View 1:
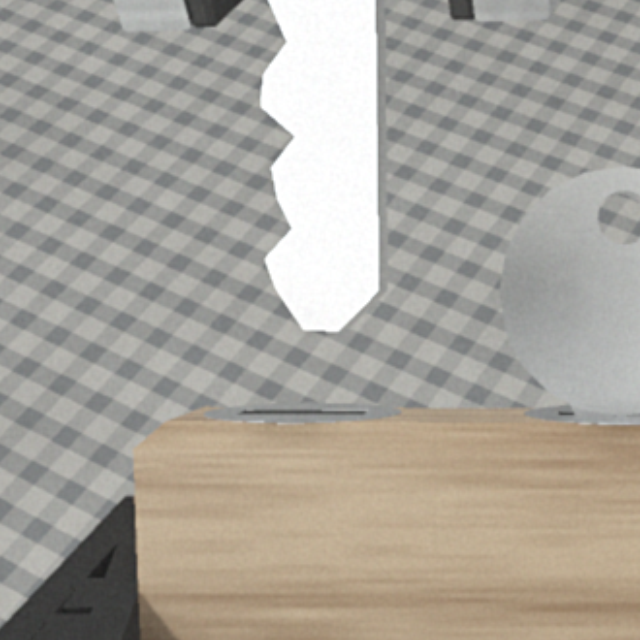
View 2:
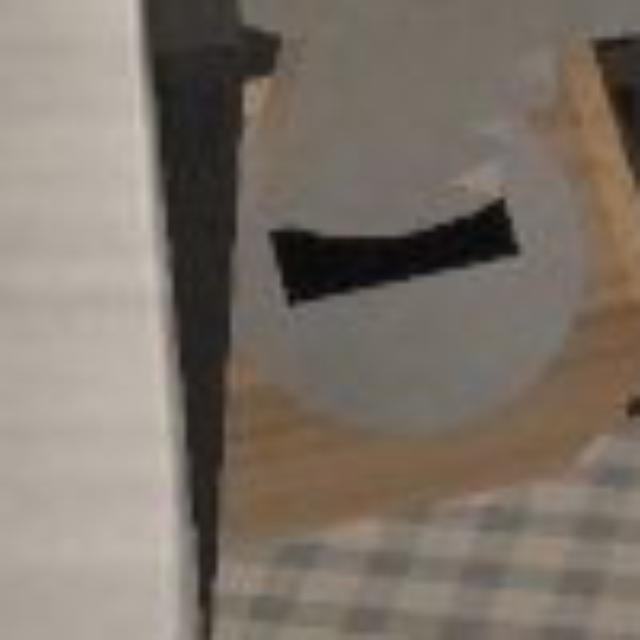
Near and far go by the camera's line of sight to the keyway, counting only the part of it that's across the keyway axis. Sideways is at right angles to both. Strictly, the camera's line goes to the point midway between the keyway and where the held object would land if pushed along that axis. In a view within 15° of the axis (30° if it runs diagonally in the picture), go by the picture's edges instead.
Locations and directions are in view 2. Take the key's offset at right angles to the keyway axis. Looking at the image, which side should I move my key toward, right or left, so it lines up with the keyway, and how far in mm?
Right, 1.7 mm

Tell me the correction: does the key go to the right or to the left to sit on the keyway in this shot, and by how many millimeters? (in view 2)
To the right, 1.7 millimeters

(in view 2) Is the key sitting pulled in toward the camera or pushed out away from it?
Pulled in toward the camera, 1.0 mm.

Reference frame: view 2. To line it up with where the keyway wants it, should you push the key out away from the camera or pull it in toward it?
Push out

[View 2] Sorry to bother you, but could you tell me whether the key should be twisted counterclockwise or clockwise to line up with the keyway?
Counterclockwise
